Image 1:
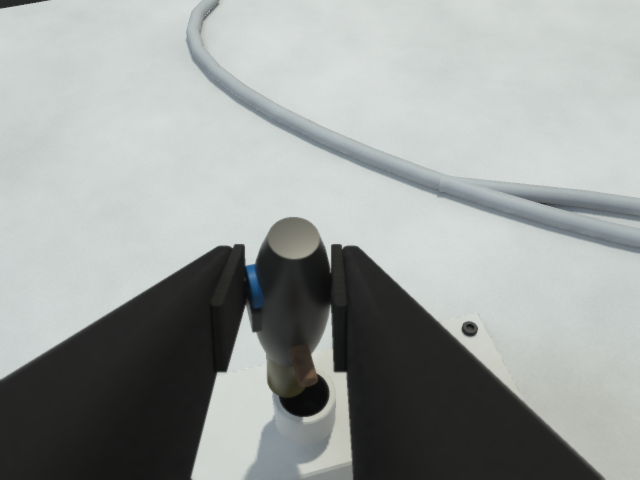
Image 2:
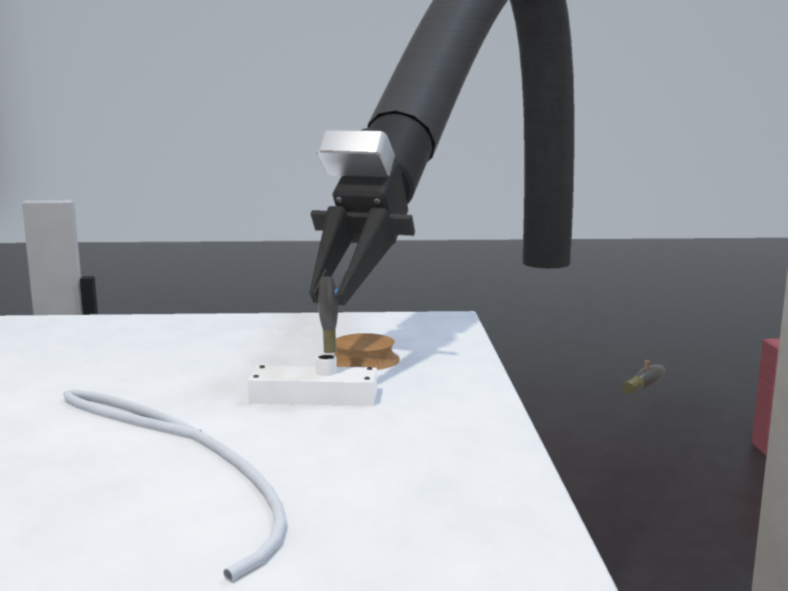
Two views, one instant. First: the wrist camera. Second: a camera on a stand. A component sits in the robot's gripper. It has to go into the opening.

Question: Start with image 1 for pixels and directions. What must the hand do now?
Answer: Tilt the component's top 3° left and 5° away from the camera, pivoting on its leading end. Shift the component 4.0 mm right and 1.9 mm toward the camera. Then guide it straight in.
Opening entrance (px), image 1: (304, 393)
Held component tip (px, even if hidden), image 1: (287, 378)
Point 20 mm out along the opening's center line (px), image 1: (302, 352)
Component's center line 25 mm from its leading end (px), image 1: (289, 332)
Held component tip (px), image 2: (330, 352)
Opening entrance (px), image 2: (326, 356)
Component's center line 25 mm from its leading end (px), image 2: (328, 321)
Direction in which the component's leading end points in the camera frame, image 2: [0.03, 0.99, 0.14]
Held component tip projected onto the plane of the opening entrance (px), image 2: (330, 358)
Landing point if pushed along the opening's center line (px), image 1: (288, 387)

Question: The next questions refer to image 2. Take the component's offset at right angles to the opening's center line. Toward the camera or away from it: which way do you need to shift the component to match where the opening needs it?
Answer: Away
